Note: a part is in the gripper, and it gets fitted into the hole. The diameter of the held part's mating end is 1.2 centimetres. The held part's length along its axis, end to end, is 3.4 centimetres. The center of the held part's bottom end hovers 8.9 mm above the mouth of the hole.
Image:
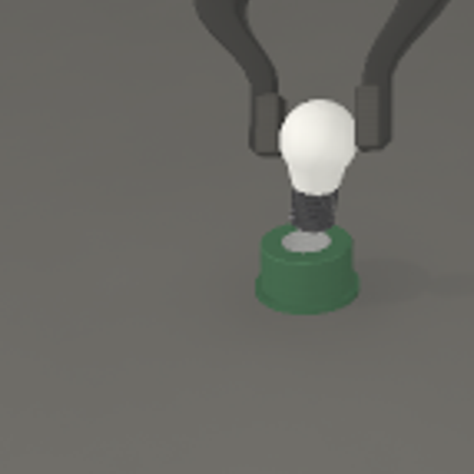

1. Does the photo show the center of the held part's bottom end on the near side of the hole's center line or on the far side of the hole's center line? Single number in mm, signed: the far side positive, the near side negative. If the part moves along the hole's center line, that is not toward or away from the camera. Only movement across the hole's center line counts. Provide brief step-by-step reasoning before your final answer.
Leading end at (312, 221), hole at (305, 241)
Gap along the axis ≈ 8.9 mm
Pushed straight in, it lands at (313, 251)
Its miss has a component of 10.5 px to the near side
Scale that way ≈ 1.71 px/mm
Offset = 10.5 / 1.71 = 6.1 mm
=> -6.1
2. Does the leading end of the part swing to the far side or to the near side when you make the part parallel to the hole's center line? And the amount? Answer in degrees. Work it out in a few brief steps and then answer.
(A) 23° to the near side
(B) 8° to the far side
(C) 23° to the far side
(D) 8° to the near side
If it were straight, the part would be seen about 64° from end-on
It's seen about 56° from end-on
Its back end leans 64 - 56 = 8° to the near side, so its leading end points to the far side
=> D
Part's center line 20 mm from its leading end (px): (317, 155)
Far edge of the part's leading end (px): (312, 209)
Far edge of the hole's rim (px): (305, 230)
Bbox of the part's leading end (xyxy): [290, 209, 334, 233]
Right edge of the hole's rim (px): (330, 240)
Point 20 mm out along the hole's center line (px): (303, 173)
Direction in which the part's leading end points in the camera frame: [0.06, 0.77, 0.63]
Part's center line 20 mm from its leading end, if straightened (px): (311, 150)
